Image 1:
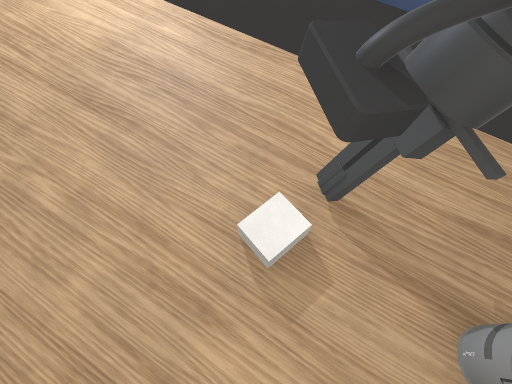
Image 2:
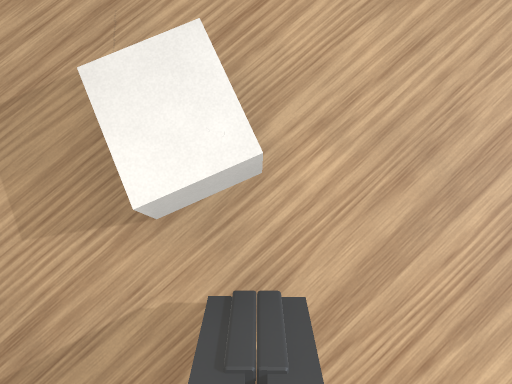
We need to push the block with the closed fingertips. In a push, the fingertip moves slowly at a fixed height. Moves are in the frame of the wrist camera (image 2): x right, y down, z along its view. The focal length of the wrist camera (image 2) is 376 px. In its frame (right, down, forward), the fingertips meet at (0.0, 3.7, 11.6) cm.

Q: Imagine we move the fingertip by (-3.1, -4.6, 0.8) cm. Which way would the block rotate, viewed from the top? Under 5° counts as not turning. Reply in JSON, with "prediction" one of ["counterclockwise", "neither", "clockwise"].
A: {"prediction": "clockwise"}

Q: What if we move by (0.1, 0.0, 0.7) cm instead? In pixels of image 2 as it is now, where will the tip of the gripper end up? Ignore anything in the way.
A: (260, 305)

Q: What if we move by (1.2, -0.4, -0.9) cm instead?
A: (297, 307)

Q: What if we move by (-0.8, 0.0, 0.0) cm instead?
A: (232, 312)
